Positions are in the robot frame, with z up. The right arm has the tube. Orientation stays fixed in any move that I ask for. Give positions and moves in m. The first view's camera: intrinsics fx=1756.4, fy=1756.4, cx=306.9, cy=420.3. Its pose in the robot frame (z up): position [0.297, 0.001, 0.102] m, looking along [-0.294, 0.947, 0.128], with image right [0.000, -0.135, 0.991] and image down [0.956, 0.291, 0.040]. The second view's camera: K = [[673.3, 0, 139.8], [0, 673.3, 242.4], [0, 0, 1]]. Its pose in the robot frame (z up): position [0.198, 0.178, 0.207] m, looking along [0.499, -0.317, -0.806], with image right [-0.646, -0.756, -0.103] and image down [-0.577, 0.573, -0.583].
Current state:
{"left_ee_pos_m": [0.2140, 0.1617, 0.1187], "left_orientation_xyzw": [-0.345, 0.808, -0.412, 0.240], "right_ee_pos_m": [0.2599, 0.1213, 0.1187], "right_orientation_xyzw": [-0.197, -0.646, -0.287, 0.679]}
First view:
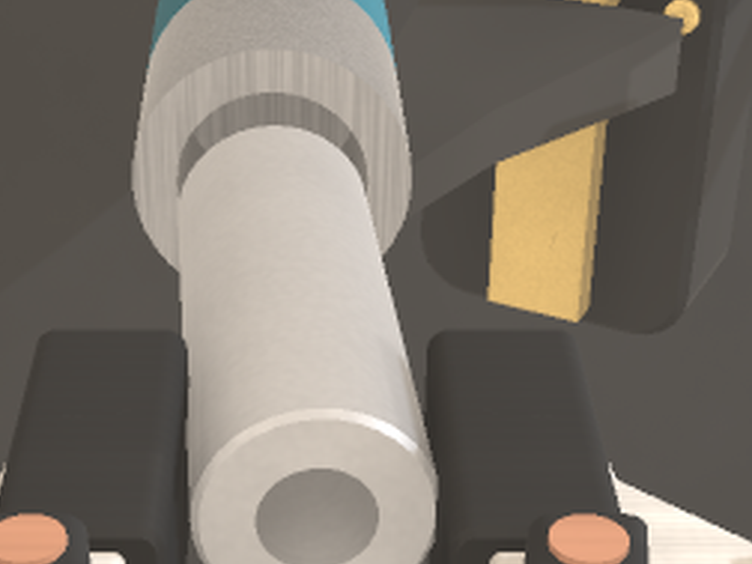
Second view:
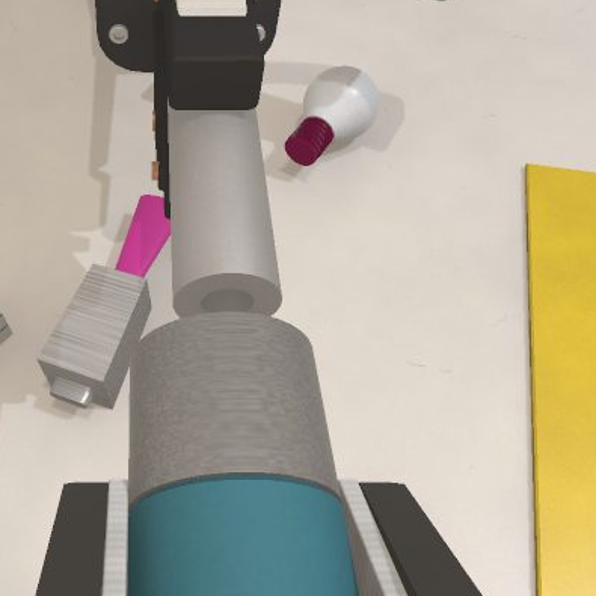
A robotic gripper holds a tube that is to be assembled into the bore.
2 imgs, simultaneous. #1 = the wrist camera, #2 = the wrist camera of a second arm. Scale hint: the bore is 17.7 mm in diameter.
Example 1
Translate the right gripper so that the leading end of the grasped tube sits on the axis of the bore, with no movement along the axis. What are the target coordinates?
[0.2610, 0.1226, 0.1188]
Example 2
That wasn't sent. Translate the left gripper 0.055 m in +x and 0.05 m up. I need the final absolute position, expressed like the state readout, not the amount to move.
[0.2690, 0.1617, 0.1687]
